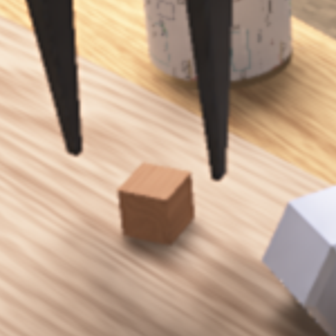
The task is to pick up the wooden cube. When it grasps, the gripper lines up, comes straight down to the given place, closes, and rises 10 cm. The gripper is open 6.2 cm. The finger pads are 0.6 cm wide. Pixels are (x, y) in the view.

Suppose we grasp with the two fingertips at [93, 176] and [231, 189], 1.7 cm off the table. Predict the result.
It's held firmly, and lifts cleanly.
